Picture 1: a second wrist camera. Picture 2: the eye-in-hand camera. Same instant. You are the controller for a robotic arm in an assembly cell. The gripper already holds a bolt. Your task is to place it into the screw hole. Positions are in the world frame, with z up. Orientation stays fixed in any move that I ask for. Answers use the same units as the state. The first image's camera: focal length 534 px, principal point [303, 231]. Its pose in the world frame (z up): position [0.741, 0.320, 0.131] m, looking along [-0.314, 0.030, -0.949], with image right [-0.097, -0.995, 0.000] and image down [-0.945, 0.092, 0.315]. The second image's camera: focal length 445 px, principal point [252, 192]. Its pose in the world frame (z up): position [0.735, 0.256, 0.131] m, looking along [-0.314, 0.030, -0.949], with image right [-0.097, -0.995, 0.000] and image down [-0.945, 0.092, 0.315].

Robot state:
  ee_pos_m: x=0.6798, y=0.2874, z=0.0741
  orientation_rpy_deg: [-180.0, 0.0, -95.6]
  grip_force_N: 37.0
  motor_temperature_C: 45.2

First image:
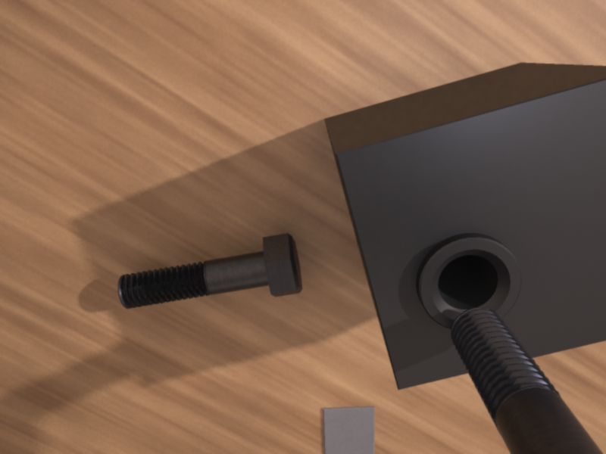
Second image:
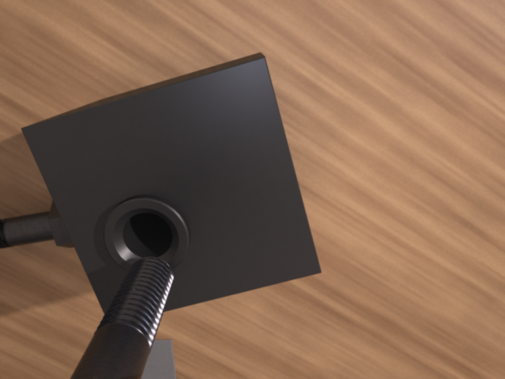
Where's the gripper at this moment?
x=0.6798, y=0.2874, z=0.0741
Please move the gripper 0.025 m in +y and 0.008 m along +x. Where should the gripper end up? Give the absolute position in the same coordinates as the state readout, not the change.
x=0.6878, y=0.3124, z=0.0741
